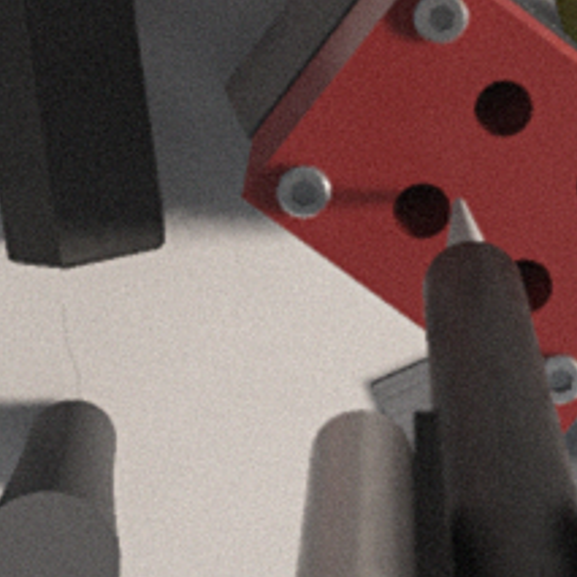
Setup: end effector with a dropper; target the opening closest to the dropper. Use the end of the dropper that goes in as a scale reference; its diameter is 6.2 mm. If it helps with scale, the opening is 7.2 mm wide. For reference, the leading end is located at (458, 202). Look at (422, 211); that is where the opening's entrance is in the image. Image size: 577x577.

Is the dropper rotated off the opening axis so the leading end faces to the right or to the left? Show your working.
Leading end at (458, 202)
50 mm back along its center line: (484, 361)
If it were straight, that would be at (509, 360)
The difference has a component of 24.5 px to the left
At about 11.43 px/mm, that's 24.5 / 11.43 = 2.1 mm
Its rear end leans asin(2.1 / 50) = 2° that way, so its leading end points to the right
Answer: Right
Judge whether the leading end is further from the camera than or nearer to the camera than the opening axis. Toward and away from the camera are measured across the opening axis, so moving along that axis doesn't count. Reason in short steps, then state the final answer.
Leading end at (458, 202), opening at (422, 211)
Gap along the axis ≈ 3.0 mm
Pushed straight in, it lands at (456, 196)
Its miss has a component of 5.2 px nearer to the camera
Scale that way ≈ 7.87 px/mm
Offset = 5.2 / 7.87 = 0.7 mm
Answer: Nearer
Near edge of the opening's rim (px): (414, 183)
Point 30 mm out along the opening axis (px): (441, 293)
